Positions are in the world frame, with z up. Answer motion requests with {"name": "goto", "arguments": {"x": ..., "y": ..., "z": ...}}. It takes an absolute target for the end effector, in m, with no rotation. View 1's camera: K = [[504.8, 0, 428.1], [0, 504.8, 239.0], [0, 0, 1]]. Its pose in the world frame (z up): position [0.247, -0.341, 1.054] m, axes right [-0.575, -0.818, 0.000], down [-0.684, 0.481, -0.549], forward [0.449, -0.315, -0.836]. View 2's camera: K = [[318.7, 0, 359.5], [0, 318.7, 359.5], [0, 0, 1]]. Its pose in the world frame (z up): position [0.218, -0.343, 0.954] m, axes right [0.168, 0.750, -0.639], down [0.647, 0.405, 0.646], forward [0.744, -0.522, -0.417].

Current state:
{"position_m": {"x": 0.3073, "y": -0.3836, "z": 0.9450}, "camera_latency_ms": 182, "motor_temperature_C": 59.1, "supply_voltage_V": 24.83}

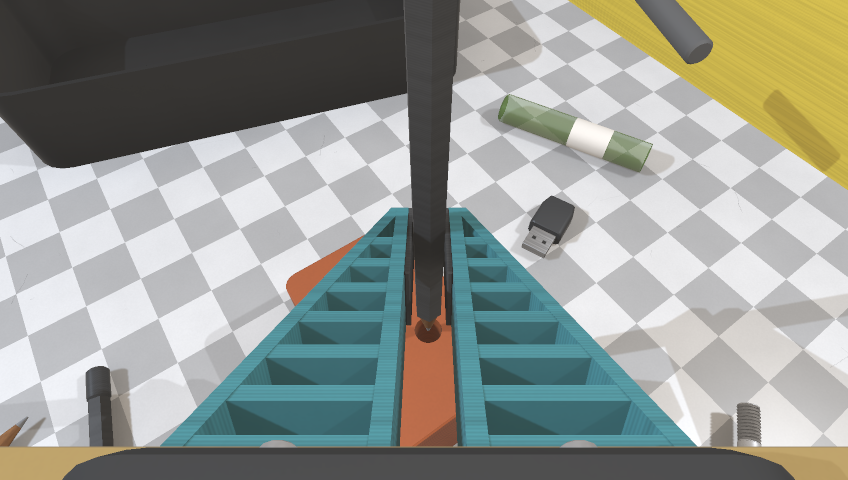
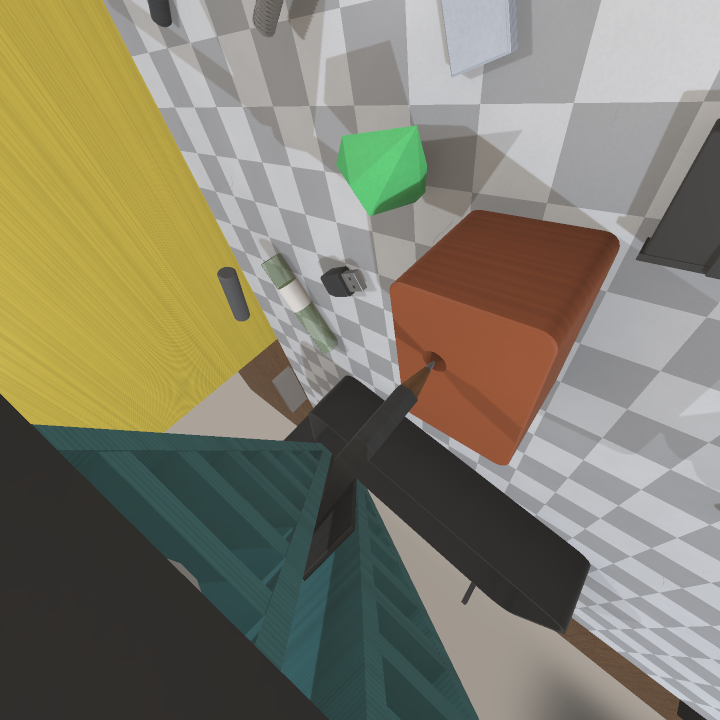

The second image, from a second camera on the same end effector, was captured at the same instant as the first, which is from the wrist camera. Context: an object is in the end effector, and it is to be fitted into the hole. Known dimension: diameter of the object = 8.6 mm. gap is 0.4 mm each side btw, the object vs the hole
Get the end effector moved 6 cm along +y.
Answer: {"name": "goto", "arguments": {"x": 0.3073, "y": -0.3236, "z": 0.9450}}
